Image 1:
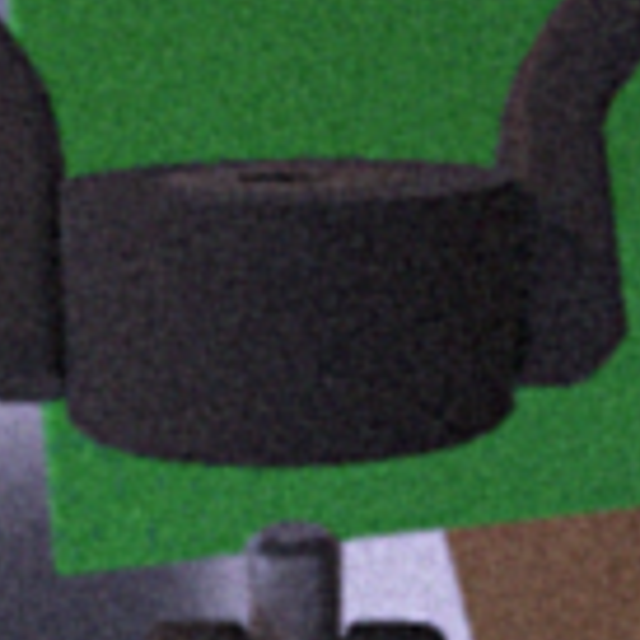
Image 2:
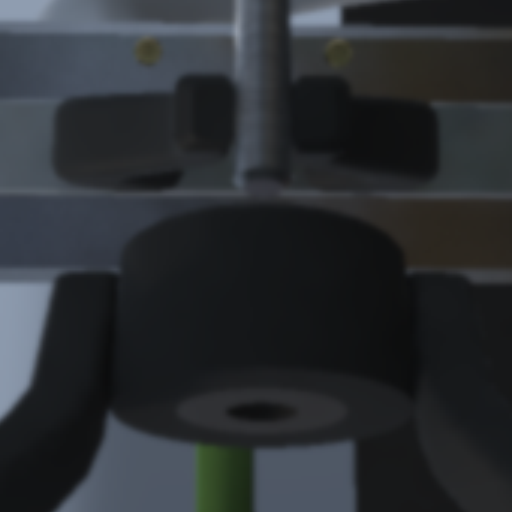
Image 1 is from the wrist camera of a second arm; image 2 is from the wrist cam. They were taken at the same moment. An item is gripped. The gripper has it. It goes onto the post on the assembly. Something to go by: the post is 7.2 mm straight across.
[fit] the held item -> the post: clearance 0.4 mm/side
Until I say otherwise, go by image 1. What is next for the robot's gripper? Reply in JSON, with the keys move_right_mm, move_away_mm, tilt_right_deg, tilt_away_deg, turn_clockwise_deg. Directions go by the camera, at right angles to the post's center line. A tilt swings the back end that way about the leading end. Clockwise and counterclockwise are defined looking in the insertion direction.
{"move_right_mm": 0.0, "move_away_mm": 0.0, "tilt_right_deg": 0, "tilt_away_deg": 0, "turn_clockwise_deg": 0}
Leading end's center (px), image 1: [291, 414]
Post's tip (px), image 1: [293, 531]
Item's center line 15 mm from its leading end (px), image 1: [287, 211]
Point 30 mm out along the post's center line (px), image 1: [286, 125]
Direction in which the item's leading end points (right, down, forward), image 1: [0.02, 1.00, 0.09]
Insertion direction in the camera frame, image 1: [0.02, 1.00, 0.09]
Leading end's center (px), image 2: [262, 257]
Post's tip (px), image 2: [263, 188]
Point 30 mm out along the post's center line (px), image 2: [261, 448]
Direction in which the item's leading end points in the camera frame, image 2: [0.00, -0.84, 0.55]
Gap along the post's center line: 8.8 mm
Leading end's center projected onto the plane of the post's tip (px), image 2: [263, 188]
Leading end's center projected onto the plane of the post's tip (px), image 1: [293, 531]
